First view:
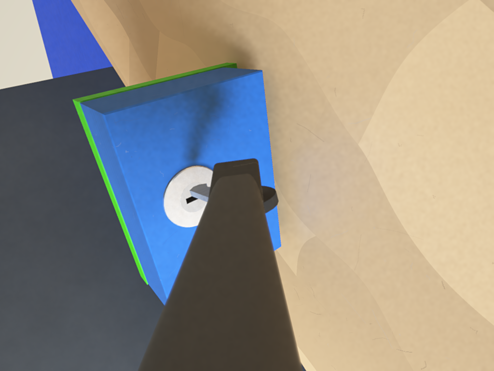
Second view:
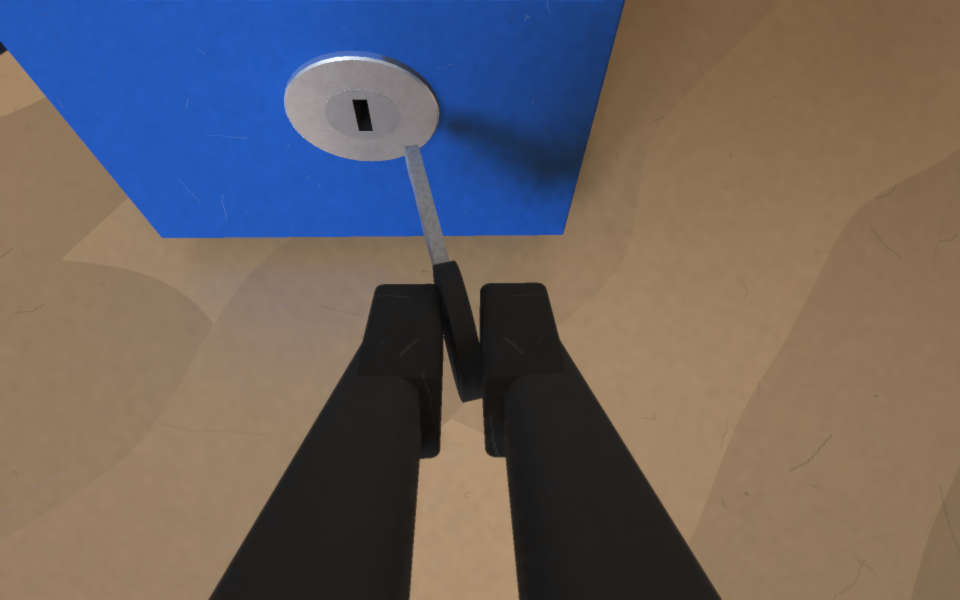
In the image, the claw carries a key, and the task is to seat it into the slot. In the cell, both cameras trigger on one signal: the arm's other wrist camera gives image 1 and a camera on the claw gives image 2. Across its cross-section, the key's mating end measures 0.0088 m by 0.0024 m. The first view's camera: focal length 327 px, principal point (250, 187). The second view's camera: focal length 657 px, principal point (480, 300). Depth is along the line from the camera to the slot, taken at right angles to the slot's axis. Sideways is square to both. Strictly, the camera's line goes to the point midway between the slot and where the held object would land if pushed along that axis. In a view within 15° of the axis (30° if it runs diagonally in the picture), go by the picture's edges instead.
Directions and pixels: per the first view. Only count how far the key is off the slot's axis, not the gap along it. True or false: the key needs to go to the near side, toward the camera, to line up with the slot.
False
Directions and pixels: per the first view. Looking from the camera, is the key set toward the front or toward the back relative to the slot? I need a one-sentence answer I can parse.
It is set toward the front.
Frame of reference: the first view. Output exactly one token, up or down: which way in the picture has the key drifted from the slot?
up
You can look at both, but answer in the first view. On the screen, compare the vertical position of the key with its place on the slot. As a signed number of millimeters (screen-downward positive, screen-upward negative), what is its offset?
-4 mm
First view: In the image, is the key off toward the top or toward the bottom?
Top
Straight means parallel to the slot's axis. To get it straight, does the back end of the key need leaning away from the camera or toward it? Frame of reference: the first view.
Away from the camera
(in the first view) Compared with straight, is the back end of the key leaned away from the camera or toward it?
Toward the camera
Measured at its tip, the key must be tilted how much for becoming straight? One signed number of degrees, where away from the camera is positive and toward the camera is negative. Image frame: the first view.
-13°
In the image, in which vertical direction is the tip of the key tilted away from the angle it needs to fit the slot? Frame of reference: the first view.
Down
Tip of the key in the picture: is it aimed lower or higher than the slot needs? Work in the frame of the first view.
lower
